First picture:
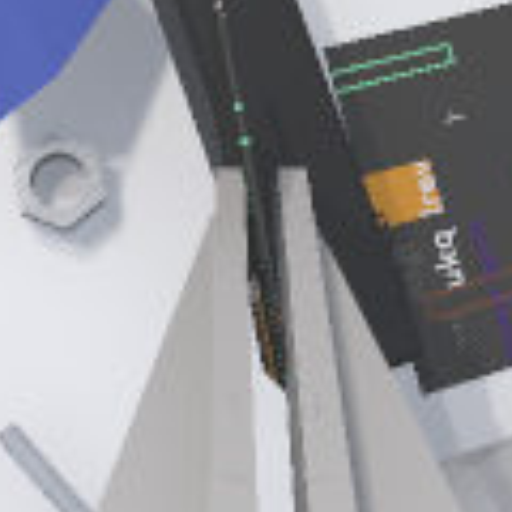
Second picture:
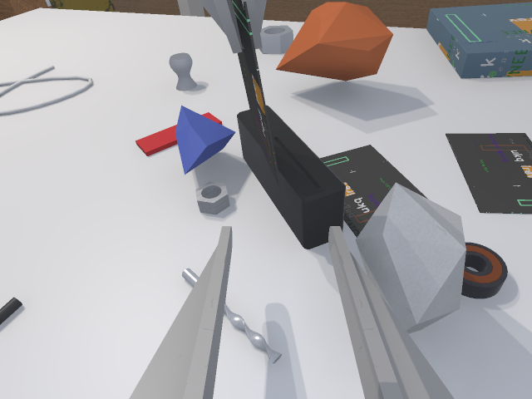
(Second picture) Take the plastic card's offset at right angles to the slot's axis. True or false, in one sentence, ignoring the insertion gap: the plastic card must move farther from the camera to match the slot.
True, it must move farther from the camera.
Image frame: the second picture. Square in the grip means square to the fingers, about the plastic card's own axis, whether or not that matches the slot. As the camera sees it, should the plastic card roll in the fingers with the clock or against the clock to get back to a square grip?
with the clock
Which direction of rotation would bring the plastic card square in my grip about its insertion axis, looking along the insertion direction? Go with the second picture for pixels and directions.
Clockwise
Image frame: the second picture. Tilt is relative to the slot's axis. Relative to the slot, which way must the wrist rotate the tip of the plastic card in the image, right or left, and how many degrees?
Left, 5 degrees
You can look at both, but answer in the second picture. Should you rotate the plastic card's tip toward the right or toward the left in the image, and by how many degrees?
Toward the left, 5°
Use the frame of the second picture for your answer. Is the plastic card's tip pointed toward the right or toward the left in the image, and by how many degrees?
Toward the right, 5°
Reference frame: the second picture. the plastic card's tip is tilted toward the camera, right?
no
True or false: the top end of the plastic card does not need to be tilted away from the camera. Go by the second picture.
False
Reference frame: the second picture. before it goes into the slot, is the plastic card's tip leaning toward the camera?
no
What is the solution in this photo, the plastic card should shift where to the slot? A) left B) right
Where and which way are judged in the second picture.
B
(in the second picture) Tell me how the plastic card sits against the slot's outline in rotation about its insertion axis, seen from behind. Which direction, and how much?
Clockwise, 8 degrees
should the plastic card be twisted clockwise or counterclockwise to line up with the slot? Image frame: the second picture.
counterclockwise
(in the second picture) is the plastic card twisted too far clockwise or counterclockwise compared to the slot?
clockwise
